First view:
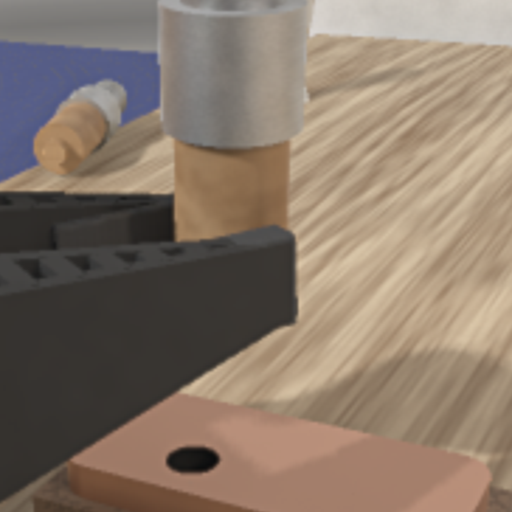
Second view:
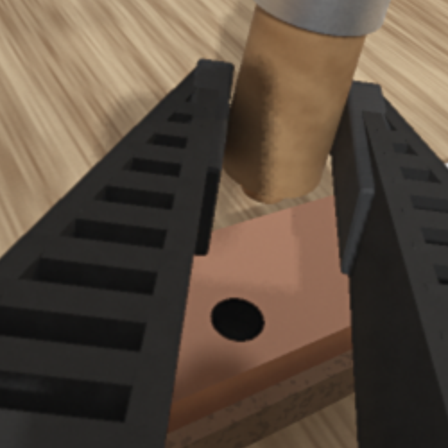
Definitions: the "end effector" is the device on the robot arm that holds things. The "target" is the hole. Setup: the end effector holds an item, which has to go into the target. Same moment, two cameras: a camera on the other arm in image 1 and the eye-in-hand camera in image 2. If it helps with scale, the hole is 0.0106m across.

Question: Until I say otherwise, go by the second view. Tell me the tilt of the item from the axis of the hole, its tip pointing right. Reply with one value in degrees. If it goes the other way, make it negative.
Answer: -3

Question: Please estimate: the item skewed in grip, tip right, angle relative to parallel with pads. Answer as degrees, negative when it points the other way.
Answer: -4

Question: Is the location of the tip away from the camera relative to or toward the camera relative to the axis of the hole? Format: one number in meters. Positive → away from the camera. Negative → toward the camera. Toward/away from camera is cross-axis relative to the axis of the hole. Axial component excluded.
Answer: 0.009

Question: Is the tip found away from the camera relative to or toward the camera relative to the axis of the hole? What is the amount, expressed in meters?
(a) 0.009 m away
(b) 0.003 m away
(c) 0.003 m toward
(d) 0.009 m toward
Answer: a
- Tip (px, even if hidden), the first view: (230, 336)
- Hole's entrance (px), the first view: (192, 459)
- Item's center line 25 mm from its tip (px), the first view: (231, 208)
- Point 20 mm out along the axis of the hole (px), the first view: (188, 366)
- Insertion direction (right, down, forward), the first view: [0.03, 0.89, 0.46]
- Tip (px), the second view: (263, 188)
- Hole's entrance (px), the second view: (237, 319)
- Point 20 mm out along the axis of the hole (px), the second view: (256, 237)
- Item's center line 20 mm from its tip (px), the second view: (288, 99)
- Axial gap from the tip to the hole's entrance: 0.024 m
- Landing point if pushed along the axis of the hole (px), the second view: (241, 284)
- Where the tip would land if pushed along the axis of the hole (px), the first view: (233, 447)
